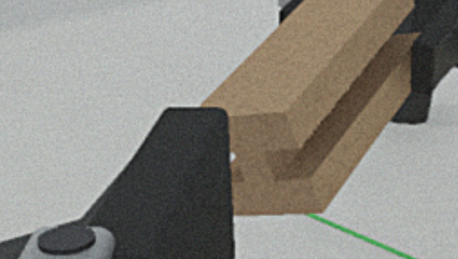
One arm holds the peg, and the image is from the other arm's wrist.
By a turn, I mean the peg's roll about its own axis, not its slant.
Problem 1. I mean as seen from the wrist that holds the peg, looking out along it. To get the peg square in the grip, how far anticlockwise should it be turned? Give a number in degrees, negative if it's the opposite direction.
20
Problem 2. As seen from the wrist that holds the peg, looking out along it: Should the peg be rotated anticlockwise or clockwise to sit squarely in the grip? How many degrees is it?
20° anticlockwise
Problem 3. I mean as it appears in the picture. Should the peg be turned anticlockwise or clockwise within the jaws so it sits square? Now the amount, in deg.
20° clockwise
